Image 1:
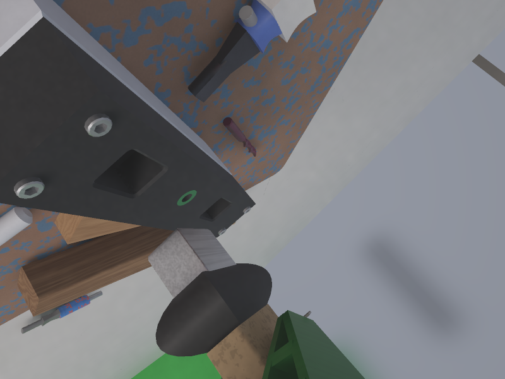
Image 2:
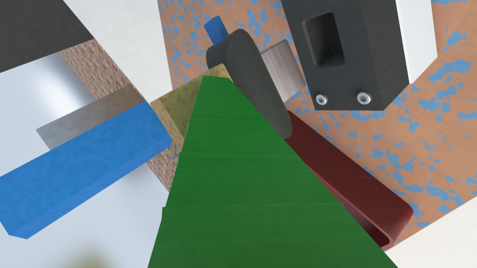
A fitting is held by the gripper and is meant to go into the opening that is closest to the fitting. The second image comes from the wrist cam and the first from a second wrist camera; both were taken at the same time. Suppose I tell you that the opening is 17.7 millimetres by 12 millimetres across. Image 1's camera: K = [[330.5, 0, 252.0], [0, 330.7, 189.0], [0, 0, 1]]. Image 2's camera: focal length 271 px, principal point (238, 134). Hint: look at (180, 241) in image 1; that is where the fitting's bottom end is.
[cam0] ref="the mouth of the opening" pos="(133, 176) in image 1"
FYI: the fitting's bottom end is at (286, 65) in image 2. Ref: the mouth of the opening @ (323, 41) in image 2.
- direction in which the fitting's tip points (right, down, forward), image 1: [-0.62, -0.72, 0.30]
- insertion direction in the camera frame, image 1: [-0.62, -0.73, 0.28]
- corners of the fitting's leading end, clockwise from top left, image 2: (267, 48), (286, 39), (306, 84), (285, 88)
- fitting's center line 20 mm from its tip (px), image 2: (242, 95)
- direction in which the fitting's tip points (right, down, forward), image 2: [0.71, -0.53, 0.46]
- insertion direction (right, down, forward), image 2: [0.71, -0.52, 0.47]
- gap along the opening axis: 21.5 mm
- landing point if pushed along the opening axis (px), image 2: (323, 41)
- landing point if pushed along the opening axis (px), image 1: (132, 176)
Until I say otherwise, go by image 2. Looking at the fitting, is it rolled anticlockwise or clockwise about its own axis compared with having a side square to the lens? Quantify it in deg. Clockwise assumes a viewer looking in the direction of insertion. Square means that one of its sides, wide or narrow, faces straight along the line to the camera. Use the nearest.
10.7° clockwise
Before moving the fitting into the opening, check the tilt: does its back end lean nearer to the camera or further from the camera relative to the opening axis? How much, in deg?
0.8° further
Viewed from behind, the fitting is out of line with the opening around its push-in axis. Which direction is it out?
Counterclockwise
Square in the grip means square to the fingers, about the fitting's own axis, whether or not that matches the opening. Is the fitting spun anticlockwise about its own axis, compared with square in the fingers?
no
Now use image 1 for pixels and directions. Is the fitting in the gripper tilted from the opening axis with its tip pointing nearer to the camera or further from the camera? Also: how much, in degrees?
1.2° further
